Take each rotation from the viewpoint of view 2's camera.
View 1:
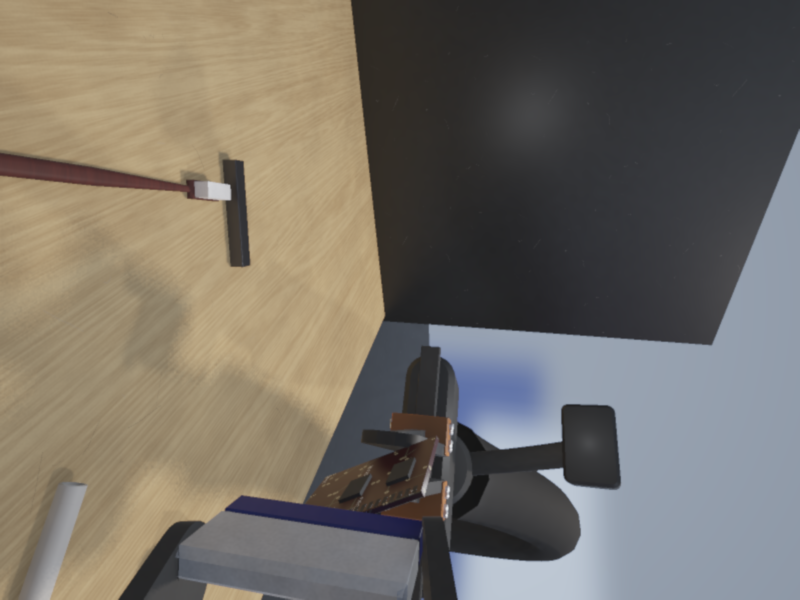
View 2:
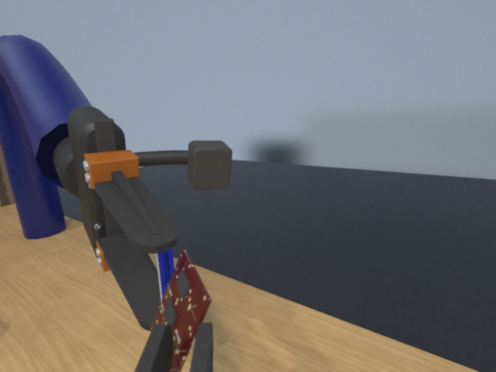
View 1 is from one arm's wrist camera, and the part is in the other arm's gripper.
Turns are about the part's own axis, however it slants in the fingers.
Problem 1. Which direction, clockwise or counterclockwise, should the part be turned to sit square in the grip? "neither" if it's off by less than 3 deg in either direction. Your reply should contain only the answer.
counterclockwise
